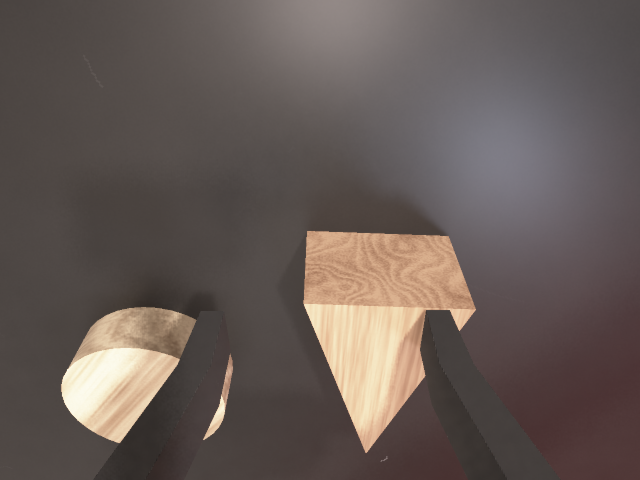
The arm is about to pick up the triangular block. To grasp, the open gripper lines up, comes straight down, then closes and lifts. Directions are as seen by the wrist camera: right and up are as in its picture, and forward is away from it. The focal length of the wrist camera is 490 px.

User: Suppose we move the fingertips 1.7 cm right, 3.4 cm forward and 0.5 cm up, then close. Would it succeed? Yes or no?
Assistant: Yes

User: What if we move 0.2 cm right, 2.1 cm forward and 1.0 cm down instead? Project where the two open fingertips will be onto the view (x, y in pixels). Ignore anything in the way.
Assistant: (243, 349) and (415, 348)

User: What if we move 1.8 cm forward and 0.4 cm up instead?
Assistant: (237, 311) and (411, 310)

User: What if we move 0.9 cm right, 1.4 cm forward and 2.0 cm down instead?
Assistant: (260, 381) and (438, 380)
